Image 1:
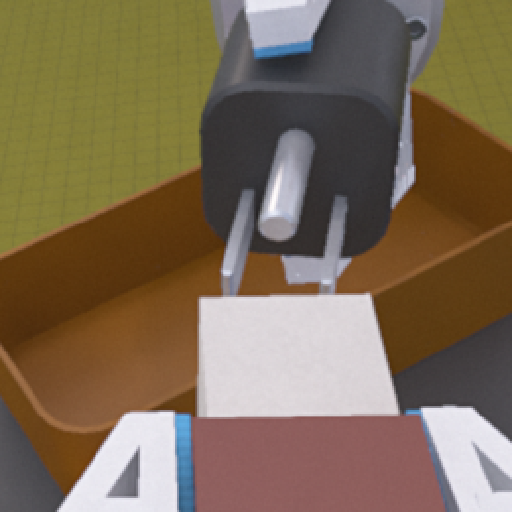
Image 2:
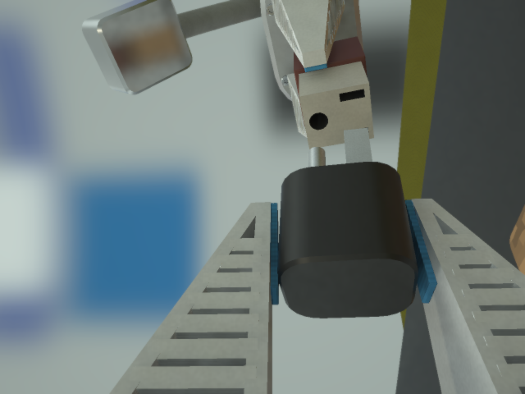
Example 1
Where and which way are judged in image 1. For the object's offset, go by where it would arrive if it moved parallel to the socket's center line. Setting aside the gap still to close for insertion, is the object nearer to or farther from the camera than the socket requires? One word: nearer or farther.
nearer

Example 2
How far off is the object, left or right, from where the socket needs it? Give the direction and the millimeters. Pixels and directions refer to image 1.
1.5 mm right

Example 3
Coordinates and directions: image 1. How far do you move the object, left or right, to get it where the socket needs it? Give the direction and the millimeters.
1.5 mm left

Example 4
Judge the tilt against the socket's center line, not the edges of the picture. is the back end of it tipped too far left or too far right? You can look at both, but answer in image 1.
right

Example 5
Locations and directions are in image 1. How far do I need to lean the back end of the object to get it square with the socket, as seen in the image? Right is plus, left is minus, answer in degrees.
-13.6°
